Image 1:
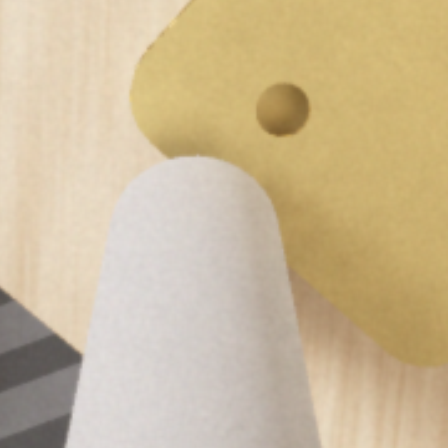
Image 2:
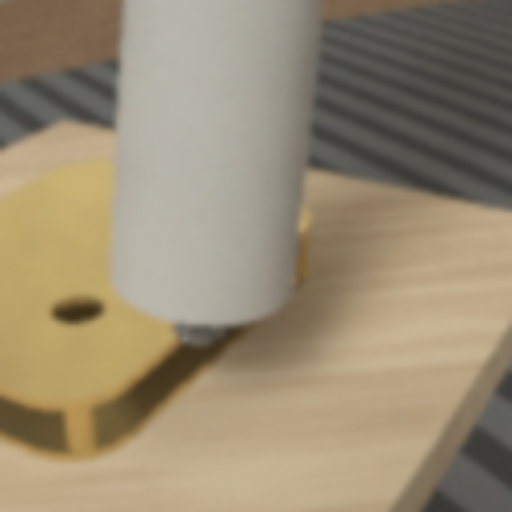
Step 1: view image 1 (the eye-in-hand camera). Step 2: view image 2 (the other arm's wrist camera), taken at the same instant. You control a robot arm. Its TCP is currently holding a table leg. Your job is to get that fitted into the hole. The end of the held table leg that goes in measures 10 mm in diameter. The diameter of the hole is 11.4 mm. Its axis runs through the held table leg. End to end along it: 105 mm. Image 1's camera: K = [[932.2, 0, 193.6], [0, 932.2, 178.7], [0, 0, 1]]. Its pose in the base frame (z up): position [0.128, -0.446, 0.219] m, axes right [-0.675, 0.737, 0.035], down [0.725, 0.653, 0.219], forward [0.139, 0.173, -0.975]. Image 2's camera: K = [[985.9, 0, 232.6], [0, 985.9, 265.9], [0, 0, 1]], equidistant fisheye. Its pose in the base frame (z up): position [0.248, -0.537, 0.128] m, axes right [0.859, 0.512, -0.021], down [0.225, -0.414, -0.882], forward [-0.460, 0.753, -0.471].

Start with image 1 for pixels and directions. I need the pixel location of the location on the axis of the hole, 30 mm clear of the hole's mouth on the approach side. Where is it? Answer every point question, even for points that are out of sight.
(305, 135)
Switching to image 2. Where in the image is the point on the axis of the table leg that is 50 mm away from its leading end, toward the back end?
(217, 73)
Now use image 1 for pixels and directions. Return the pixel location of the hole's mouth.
(283, 110)
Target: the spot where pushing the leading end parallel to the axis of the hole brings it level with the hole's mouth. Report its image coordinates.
(193, 212)
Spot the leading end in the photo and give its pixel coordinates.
(194, 216)
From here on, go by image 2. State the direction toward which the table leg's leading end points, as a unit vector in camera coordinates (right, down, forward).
[-0.08, 0.87, 0.48]
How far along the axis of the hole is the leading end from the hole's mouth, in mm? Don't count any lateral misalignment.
3 mm
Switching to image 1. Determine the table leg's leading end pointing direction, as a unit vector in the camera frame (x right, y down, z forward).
[0.00, -0.31, 0.95]
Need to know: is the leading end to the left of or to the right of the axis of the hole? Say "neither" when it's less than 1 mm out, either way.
left
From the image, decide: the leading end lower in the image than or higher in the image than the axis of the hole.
lower
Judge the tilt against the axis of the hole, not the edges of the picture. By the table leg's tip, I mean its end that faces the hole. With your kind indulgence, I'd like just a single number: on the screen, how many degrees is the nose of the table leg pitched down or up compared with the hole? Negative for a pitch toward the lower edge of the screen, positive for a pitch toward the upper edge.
+5°
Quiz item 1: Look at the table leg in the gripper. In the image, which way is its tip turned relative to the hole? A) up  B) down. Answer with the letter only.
A
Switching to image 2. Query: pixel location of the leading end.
(198, 330)
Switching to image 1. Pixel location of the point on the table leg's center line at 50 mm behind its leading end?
(194, 328)
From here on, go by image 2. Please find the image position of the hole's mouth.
(77, 309)
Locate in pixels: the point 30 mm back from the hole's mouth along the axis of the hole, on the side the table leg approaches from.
(62, 172)
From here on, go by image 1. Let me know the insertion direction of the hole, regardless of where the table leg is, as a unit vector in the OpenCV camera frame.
[-0.03, -0.22, 0.98]
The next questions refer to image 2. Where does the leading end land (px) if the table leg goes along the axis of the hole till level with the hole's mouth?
(198, 344)
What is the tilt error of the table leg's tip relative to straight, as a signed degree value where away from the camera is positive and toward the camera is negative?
+2°
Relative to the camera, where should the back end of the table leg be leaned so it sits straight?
Away from the camera
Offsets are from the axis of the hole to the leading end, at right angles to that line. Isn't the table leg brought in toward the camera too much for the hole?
Yes
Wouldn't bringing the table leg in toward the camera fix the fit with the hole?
No
